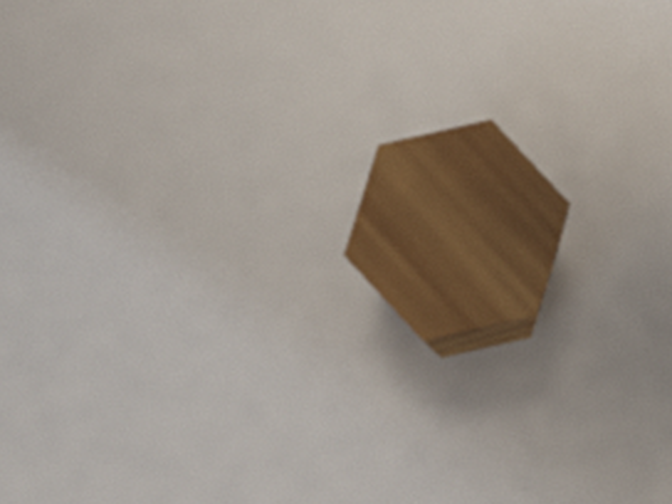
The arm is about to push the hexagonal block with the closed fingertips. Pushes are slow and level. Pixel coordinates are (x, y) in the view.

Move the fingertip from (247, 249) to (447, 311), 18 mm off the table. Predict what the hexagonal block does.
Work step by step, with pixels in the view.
In the view, it goes mostly right.
The center of mass is at (463, 252).
The push's line passes below the center of mass.
Pushing right, below the center of mass, turns it counterclockwise.
Answer: It slides, and turns counterclockwise by about 30° (seen from above).
